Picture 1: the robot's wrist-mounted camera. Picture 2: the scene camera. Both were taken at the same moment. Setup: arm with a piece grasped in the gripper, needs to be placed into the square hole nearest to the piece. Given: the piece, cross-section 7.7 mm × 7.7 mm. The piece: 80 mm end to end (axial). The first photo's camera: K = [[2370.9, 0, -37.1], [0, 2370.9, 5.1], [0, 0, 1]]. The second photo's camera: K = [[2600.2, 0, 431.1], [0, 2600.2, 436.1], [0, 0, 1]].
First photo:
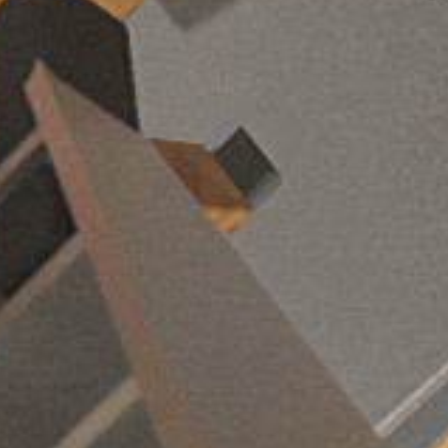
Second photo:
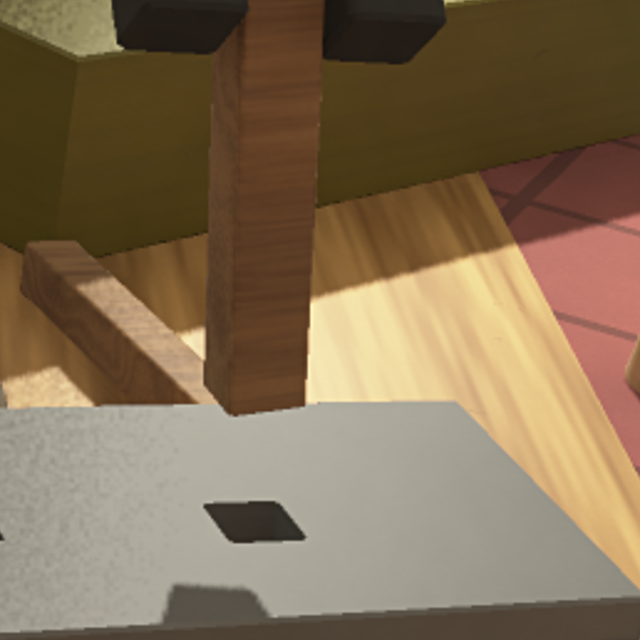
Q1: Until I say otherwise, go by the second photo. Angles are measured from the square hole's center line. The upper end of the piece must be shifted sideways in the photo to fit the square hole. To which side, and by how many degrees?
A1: Right, 7°
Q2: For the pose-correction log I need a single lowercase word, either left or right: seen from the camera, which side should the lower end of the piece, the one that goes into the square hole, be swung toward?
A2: left
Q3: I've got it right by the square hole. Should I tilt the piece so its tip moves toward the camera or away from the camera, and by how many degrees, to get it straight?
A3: Tip toward the camera, 3°
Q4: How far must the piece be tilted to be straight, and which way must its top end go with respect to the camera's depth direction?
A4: 3 degrees, top end away from the camera
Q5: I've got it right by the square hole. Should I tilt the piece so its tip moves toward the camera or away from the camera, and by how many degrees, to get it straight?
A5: Tip toward the camera, 3°
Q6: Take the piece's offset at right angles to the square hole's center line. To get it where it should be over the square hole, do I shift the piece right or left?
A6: right
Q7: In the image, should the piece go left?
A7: No
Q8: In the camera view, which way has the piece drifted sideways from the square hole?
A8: To the left
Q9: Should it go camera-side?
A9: Yes.
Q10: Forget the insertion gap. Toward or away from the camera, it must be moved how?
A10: Toward the camera
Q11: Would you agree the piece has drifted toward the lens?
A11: No
